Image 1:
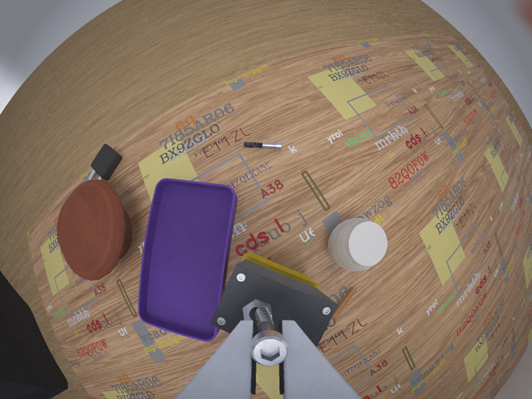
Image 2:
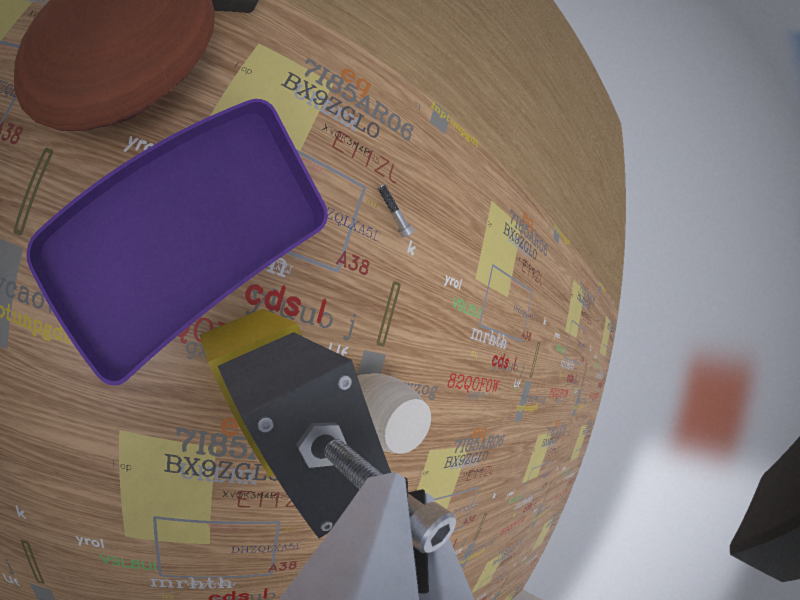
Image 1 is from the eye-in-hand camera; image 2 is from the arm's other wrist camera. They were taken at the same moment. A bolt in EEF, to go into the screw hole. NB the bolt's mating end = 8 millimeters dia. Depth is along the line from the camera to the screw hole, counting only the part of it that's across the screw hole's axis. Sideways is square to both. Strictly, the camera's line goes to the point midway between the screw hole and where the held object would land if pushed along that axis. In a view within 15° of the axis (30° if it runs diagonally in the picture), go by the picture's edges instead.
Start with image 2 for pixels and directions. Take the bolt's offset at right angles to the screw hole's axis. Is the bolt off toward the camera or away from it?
away
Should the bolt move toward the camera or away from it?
toward
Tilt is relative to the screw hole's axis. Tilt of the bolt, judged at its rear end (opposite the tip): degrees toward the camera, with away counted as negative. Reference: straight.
-4°
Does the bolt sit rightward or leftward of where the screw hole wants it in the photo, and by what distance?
Rightward, 1.9 mm
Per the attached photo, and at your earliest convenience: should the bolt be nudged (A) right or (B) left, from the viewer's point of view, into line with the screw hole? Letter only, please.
B
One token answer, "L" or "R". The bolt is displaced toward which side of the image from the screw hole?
R
